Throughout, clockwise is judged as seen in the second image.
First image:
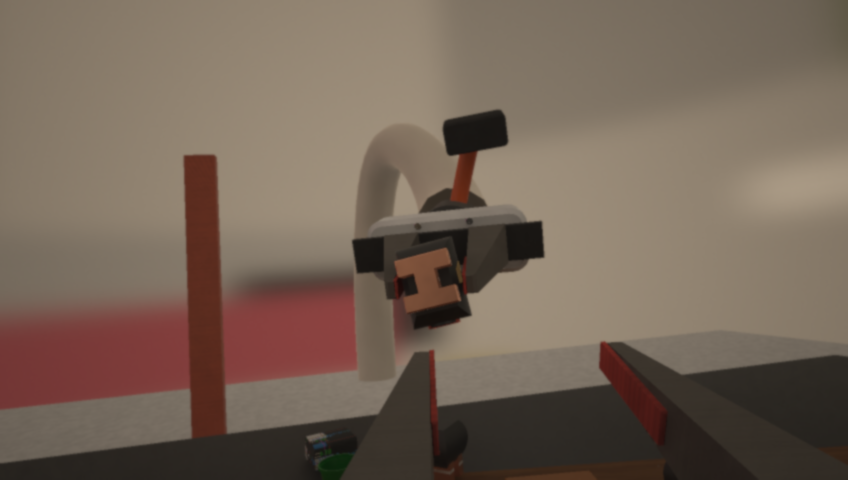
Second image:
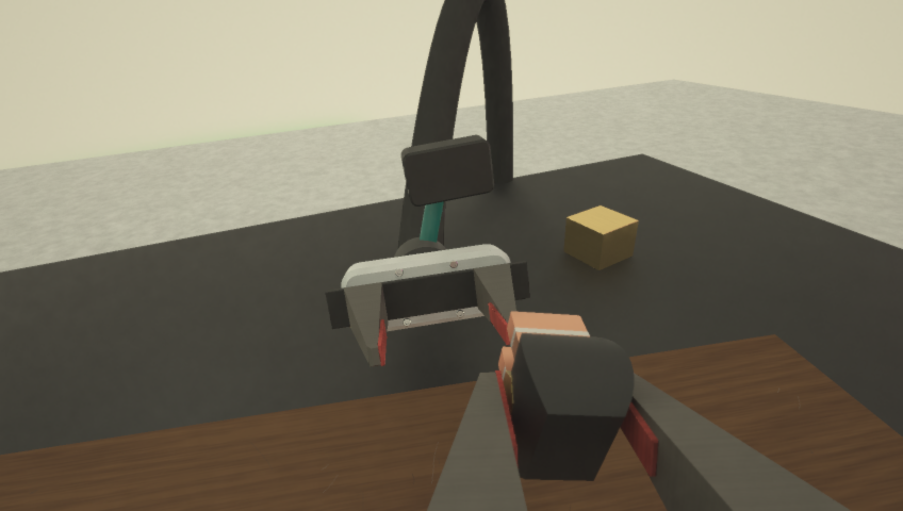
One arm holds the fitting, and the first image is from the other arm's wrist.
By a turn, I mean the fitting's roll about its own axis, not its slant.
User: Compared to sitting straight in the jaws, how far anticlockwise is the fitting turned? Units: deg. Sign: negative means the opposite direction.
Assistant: -10

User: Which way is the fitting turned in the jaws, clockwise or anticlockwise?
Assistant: clockwise

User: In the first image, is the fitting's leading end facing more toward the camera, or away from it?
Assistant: toward
